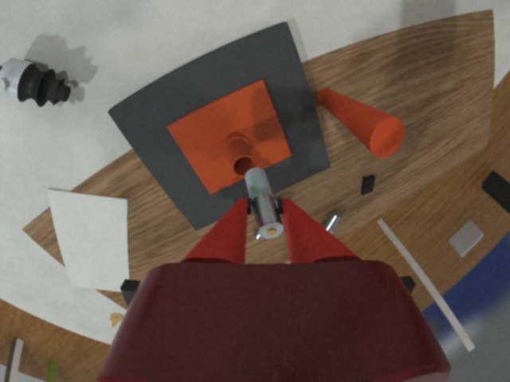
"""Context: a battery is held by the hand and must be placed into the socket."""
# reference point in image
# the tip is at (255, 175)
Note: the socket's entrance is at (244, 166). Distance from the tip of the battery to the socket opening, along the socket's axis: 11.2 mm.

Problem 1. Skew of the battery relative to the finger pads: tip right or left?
Left

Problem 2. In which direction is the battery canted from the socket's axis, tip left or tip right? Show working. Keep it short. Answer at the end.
Tip at (255, 175)
50 mm back along its center line: (271, 230)
If it were straight, that would be at (277, 224)
The difference has a component of 7.8 px left
At about 1.84 px/mm, that's 7.8 / 1.84 = 4.2 mm
Its rear end leans asin(4.2 / 50) = 5° that way, so its tip points right
=> Right

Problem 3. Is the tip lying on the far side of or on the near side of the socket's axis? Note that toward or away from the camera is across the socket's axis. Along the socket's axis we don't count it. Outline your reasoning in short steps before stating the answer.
Tip at (255, 175), socket at (244, 166)
Gap along the axis ≈ 11.2 mm
Pushed straight in, it lands at (251, 167)
Its miss has a component of 4.1 px to the far side
Scale that way ≈ 1.17 px/mm
Offset = 4.1 / 1.17 = 3.5 mm
=> Far side

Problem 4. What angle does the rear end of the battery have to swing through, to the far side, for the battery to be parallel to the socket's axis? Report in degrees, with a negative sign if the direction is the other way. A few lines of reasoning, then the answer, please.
Tip at (255, 175)
50 mm back along its center line: (271, 230)
If it were straight, that would be at (277, 224)
The difference has a component of 4.1 px to the far side
At about 1.25 px/mm, that's 4.1 / 1.25 = 3.3 mm
Its rear end leans asin(3.3 / 50) = 4° that way, so its tip points to the near side
=> -4

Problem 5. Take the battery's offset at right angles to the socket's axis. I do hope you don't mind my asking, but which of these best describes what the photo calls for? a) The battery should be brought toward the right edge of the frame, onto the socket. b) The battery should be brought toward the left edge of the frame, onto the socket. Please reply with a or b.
b

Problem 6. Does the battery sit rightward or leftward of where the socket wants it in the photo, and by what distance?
Rightward, 4.4 mm
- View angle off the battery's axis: 39 deg
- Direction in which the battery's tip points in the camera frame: [-0.18, -0.65, 0.74]
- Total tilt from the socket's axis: 6 deg
